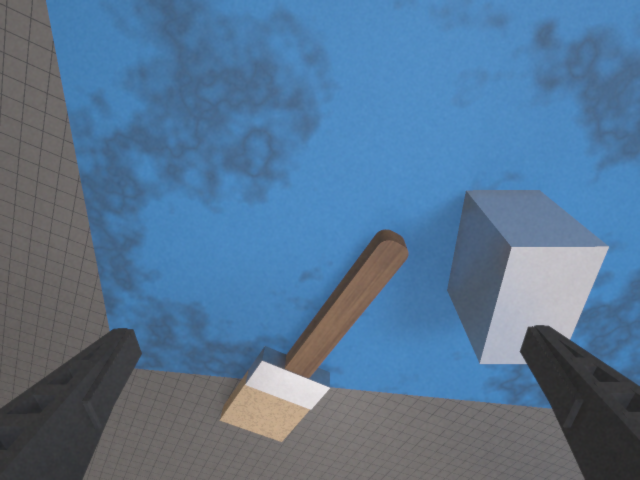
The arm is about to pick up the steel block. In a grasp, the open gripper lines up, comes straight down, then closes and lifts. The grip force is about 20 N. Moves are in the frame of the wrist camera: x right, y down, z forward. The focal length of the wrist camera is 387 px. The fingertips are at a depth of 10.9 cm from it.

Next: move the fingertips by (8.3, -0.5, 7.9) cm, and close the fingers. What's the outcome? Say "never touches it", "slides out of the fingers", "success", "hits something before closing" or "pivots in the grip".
success

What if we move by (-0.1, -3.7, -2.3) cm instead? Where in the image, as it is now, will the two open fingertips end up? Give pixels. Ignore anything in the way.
(84, 201) and (571, 195)

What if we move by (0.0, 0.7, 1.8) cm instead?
(164, 347) and (493, 345)
